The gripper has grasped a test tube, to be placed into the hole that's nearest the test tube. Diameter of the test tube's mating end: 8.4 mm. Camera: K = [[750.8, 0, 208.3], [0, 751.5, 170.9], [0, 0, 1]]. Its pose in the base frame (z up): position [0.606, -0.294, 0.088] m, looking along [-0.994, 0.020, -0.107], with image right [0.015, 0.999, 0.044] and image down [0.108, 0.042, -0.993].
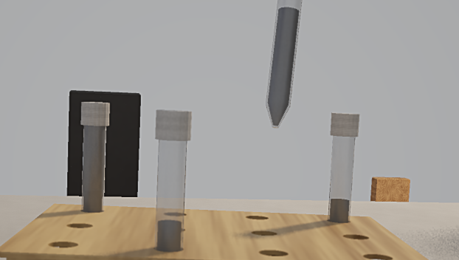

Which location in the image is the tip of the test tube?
(275, 127)
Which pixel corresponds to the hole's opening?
(264, 233)
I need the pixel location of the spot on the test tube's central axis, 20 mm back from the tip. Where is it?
(281, 70)
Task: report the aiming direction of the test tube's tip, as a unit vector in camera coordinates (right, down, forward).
[-0.12, 0.99, -0.11]
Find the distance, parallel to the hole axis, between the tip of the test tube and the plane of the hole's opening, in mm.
36 mm
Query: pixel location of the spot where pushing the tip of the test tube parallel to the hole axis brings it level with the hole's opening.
(269, 233)
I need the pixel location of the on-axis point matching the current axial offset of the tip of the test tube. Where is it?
(269, 127)
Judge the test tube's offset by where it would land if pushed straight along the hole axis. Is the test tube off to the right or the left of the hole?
It's off to the right.
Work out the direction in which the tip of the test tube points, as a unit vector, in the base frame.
[0.22, -0.08, -0.97]
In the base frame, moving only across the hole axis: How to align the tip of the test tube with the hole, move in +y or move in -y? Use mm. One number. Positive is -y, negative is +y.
2
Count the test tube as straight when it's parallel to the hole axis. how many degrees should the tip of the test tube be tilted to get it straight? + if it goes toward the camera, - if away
-13°
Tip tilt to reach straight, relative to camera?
13° away from the camera.
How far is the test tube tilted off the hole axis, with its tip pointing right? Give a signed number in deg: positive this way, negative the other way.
-3
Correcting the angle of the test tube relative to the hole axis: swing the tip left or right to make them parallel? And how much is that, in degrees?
3° right
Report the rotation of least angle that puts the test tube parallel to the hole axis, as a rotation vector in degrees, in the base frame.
[5, 12, 0]
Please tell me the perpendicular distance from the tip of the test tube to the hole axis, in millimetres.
2
